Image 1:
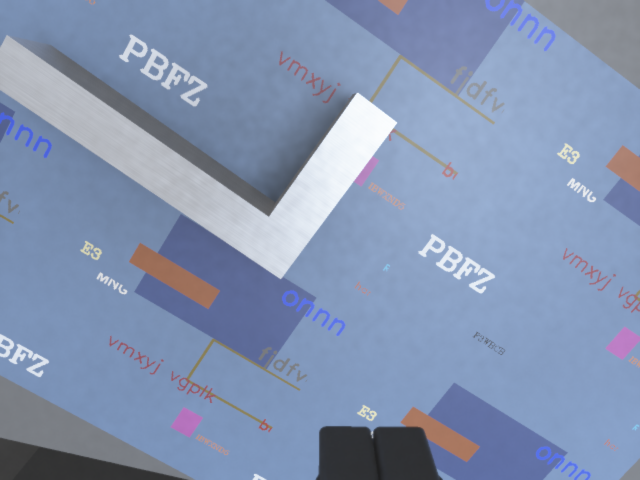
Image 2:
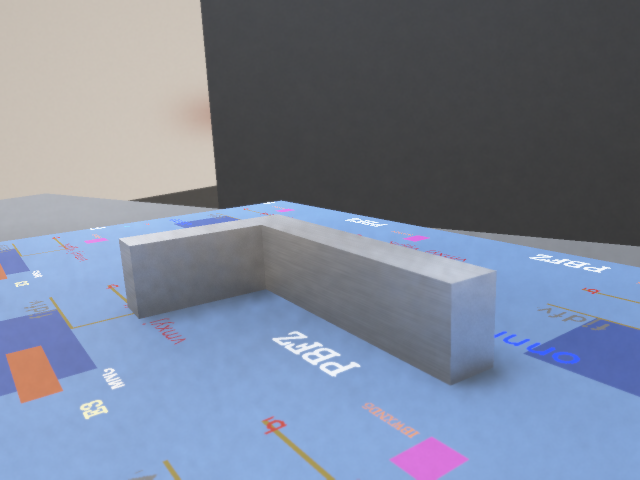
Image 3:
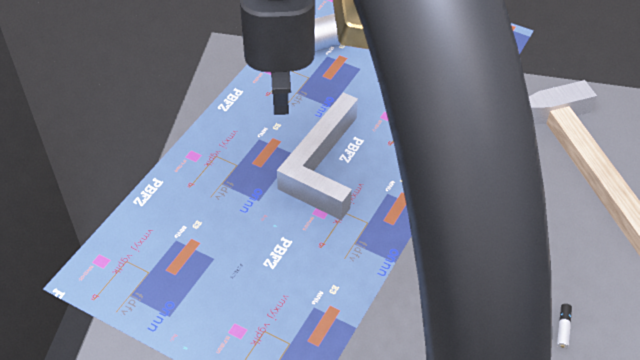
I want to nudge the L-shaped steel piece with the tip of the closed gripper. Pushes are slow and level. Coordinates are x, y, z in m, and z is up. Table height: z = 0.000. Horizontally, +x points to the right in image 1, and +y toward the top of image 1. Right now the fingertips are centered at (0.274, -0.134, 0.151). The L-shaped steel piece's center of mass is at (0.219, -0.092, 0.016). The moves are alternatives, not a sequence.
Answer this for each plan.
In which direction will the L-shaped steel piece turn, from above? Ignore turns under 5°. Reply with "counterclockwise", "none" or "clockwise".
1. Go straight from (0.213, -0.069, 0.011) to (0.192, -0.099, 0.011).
counterclockwise
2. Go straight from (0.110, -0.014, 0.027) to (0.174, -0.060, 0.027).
none
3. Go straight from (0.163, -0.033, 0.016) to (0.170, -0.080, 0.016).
counterclockwise
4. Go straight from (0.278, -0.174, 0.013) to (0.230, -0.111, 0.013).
none
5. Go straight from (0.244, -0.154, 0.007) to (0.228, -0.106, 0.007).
counterclockwise
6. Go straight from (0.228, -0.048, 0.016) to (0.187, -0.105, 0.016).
counterclockwise
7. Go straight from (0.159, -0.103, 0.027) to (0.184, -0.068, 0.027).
clockwise
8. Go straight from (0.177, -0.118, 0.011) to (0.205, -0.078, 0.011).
clockwise
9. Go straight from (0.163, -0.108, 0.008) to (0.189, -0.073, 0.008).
clockwise
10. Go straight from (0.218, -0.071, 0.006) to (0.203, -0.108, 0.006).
counterclockwise
